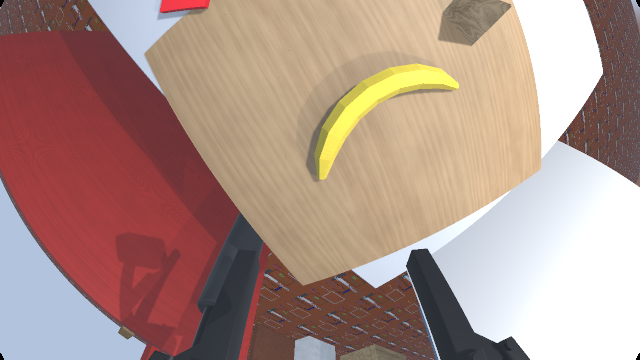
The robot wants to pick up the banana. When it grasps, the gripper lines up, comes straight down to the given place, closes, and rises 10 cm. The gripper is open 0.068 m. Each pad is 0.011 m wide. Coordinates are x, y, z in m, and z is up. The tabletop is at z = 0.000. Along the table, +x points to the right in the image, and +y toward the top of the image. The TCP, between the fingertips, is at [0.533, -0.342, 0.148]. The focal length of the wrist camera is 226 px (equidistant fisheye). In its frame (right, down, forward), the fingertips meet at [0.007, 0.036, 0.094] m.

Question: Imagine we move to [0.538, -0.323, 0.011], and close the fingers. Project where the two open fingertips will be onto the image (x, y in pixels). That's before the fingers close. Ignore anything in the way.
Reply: [295, 136] and [366, 138]

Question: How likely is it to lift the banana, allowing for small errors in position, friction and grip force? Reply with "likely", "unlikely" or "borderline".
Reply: borderline
